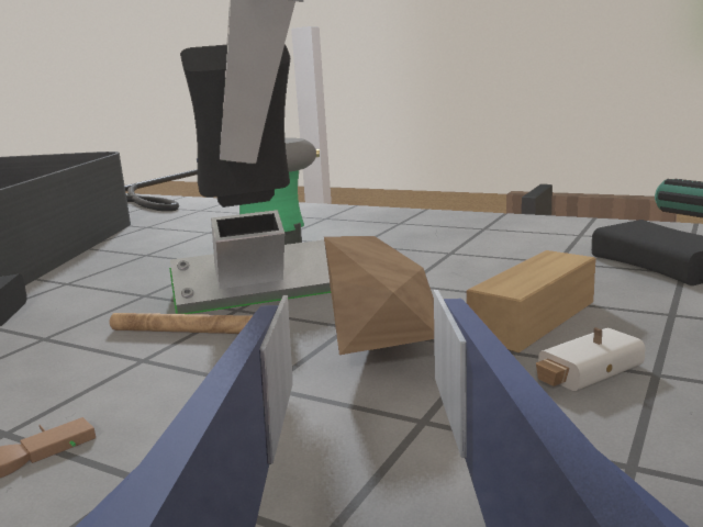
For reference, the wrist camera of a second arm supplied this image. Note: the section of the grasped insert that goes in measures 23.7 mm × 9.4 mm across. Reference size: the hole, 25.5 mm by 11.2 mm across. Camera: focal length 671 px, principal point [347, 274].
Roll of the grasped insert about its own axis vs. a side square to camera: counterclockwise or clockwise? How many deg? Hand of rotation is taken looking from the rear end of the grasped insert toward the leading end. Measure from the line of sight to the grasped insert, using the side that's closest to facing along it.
counterclockwise, 7°
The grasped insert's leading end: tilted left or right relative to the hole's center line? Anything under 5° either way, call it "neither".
neither
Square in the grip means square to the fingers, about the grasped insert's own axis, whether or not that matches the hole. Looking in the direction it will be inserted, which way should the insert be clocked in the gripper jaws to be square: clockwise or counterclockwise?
Clockwise
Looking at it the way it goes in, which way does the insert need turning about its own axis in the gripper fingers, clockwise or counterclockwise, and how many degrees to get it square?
11° clockwise
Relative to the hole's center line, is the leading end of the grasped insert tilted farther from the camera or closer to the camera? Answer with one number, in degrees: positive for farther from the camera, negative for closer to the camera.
1
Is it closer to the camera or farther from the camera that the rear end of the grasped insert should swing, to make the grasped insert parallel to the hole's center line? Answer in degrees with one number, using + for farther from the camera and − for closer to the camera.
1
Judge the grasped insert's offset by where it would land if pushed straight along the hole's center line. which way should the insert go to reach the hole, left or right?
right
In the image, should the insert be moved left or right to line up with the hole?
Right
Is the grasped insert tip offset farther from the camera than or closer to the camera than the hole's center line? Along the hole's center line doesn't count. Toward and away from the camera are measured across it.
farther
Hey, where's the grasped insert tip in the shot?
[244, 198]
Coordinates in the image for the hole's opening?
[247, 225]
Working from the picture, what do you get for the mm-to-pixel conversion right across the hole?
2.3
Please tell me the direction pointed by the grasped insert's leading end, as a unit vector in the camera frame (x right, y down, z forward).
[-0.07, 0.65, 0.75]
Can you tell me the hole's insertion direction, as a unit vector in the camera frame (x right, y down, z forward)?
[-0.09, 0.67, 0.73]
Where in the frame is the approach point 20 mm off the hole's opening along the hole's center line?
[246, 189]
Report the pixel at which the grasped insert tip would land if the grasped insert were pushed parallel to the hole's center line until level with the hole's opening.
[245, 218]
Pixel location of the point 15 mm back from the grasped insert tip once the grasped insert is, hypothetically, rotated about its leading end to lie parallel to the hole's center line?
[244, 170]
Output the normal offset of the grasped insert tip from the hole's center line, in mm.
5 mm
